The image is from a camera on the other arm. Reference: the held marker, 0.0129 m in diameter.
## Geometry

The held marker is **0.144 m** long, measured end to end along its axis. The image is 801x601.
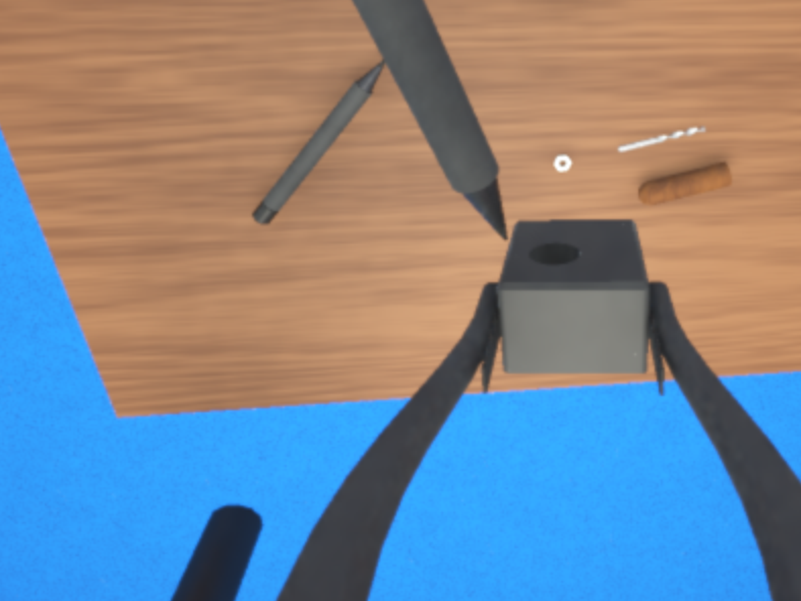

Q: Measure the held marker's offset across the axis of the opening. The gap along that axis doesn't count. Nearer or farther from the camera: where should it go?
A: nearer
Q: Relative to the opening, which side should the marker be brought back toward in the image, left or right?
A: Right
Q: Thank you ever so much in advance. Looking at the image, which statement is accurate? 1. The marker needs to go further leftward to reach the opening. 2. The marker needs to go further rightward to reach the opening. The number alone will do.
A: 2
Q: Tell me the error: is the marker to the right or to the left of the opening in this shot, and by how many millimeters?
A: To the left, 13 millimeters
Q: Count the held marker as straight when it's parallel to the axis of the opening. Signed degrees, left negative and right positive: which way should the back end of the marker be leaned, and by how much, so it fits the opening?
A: +16°
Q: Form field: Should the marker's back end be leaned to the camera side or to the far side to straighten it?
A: The back end should be leaned 20° to the far side.
